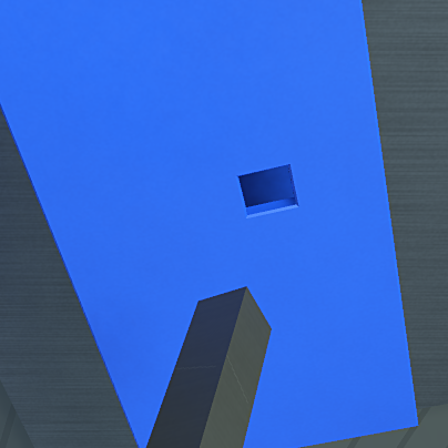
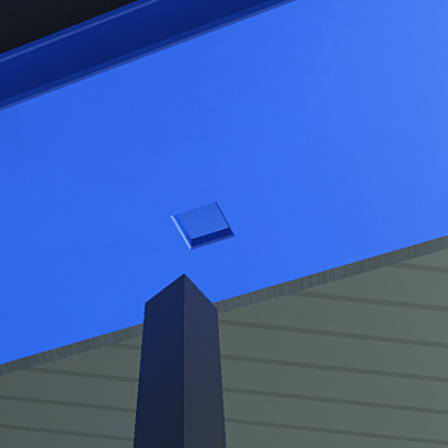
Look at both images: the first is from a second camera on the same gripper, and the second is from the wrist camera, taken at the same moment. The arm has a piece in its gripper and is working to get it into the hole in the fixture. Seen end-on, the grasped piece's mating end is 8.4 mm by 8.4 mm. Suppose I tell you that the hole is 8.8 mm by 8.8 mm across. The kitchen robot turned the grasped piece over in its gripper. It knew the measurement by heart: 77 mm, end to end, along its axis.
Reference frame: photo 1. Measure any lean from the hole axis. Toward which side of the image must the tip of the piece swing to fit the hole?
Left

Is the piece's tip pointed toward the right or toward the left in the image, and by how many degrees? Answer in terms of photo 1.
Toward the right, 15°

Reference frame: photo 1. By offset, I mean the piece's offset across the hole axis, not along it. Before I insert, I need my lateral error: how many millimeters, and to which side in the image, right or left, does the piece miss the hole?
8.9 mm, left

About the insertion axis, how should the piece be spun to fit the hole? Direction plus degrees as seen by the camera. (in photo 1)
CW 16°

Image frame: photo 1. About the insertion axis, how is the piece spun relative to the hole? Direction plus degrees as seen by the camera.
CCW 16°

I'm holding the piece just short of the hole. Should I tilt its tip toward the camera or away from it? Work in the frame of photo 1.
Toward the camera.

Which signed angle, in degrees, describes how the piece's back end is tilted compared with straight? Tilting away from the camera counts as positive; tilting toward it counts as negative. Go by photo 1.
-8°

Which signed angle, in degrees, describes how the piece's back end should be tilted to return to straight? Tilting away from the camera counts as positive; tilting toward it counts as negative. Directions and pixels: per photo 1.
+8°
